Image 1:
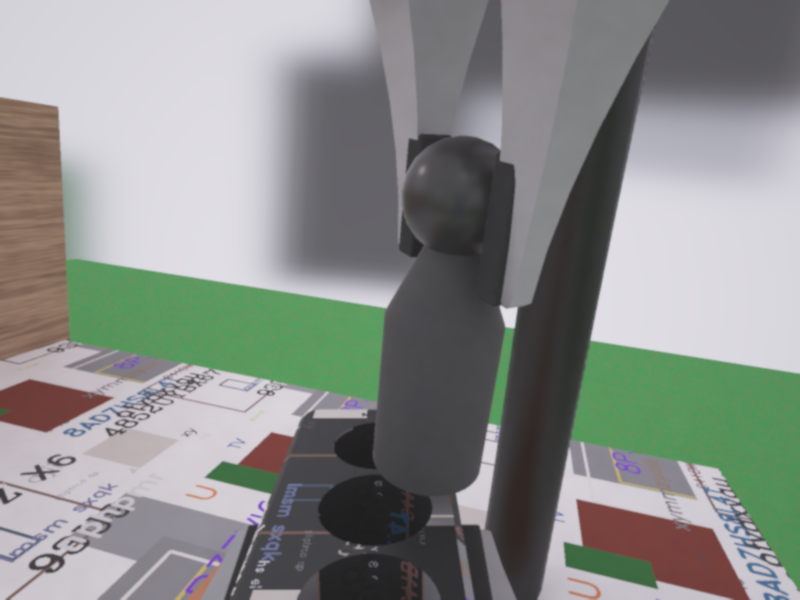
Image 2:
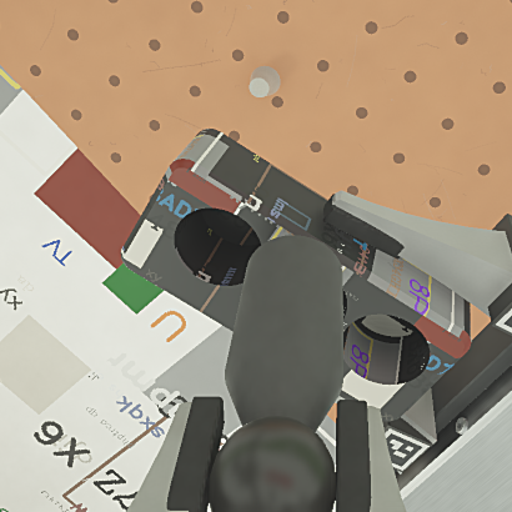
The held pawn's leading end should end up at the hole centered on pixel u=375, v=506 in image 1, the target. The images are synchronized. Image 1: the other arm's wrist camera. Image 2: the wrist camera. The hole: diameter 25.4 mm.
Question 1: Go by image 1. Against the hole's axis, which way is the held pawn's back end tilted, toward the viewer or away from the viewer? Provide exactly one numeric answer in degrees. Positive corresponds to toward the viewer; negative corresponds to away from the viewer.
8
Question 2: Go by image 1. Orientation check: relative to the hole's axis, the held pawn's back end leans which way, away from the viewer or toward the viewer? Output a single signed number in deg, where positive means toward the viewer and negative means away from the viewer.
8
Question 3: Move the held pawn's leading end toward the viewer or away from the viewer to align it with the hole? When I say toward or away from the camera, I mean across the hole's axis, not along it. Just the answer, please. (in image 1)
toward
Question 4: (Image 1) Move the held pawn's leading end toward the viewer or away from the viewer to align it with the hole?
toward
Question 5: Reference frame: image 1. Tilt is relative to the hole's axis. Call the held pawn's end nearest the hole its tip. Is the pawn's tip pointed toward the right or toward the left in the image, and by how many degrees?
Toward the left, 5°
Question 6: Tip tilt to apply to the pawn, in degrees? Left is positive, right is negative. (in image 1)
-5°
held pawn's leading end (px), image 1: (426, 459)
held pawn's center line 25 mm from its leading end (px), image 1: (438, 365)
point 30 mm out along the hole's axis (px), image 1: (373, 380)
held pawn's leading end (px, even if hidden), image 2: (294, 274)
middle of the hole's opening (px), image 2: (302, 299)
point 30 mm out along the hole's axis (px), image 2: (275, 379)
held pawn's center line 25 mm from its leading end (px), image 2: (287, 341)
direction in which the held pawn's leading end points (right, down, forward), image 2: [0.00, -0.42, 0.91]
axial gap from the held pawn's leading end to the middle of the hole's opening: 7 mm
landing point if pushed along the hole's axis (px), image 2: (300, 258)
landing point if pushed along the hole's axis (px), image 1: (426, 487)
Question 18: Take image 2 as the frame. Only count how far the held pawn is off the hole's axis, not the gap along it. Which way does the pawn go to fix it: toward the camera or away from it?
Away from the camera, 13 mm.
